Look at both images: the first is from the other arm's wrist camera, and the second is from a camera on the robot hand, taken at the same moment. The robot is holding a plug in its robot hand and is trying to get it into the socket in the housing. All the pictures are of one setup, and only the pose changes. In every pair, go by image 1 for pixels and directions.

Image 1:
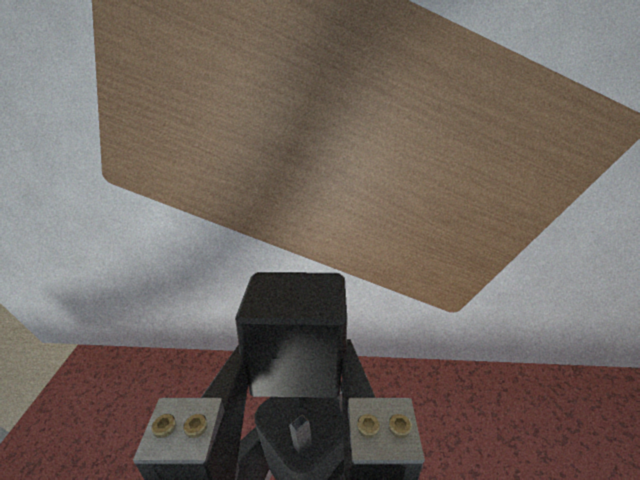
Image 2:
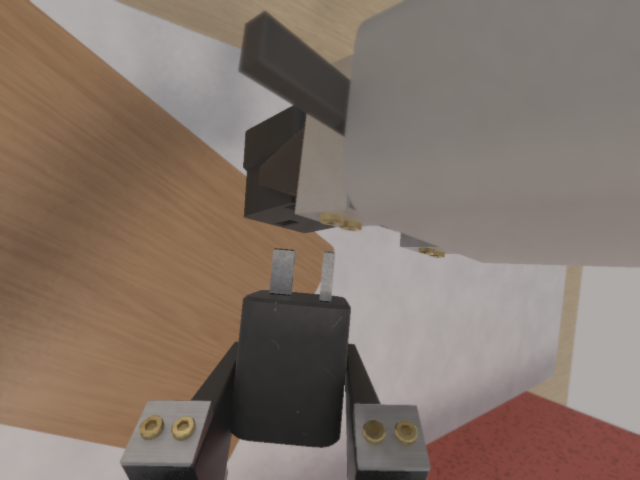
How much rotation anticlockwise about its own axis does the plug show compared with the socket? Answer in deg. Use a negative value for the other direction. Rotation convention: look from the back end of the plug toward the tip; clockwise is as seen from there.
-42.0
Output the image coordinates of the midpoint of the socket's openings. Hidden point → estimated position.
[297, 367]
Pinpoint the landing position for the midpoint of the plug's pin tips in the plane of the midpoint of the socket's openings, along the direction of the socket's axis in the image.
[305, 367]

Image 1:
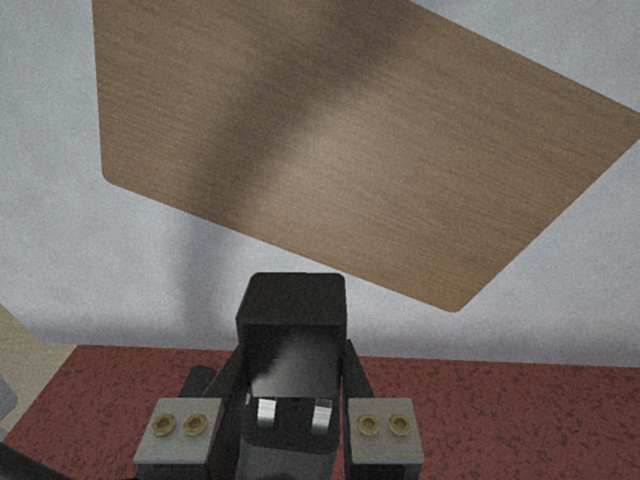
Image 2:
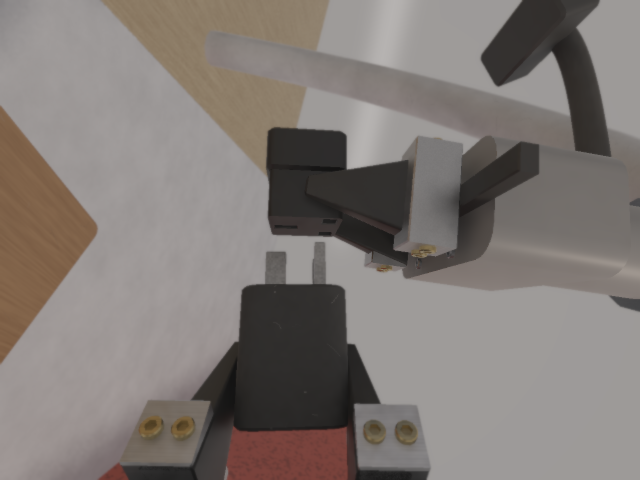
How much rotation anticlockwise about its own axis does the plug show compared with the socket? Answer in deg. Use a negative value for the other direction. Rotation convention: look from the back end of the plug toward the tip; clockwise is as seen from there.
1.2
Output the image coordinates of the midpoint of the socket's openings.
[297, 367]
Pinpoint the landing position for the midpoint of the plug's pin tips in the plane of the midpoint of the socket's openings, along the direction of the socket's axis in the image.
[298, 361]

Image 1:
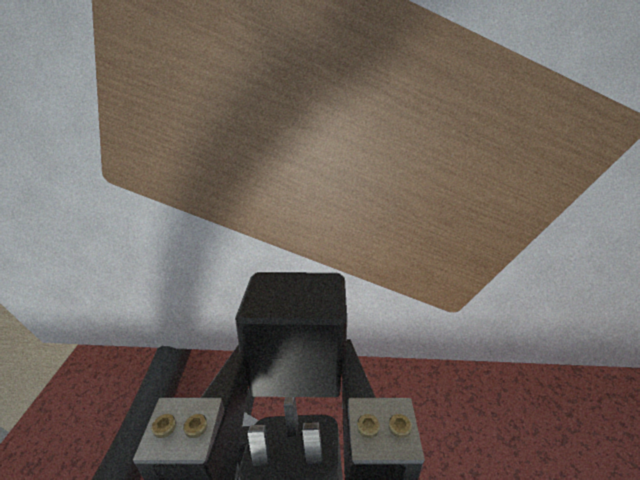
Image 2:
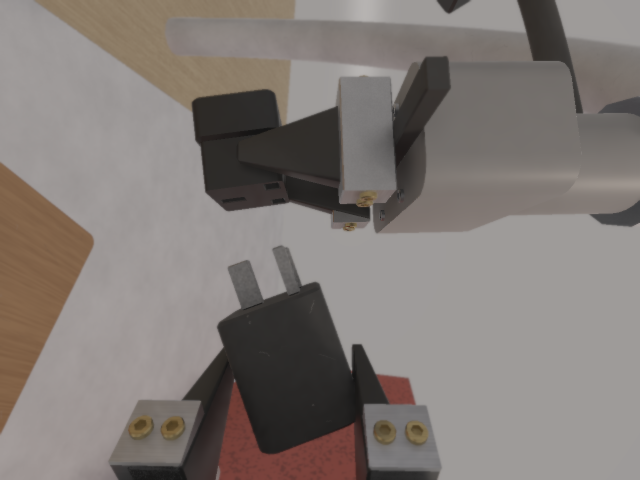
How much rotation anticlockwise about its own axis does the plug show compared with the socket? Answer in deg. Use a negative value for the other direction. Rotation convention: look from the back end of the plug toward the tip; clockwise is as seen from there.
0.8
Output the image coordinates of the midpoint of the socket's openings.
[297, 367]
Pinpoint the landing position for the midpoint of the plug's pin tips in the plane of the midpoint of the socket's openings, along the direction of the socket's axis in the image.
[284, 367]
